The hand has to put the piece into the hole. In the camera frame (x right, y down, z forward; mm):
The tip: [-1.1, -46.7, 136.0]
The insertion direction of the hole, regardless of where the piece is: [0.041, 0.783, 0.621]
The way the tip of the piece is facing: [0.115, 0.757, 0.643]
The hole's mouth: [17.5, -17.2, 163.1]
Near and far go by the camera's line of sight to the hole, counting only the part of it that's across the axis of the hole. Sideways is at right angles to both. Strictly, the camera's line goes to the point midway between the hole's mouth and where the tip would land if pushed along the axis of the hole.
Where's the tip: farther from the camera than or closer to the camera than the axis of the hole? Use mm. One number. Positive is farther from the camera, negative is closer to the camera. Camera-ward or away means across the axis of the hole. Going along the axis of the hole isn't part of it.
-3.6
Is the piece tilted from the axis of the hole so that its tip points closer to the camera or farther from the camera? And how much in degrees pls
farther, 2°
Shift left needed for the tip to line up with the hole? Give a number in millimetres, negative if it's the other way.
-16.9
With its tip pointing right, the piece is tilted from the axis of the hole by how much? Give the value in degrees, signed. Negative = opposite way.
+4
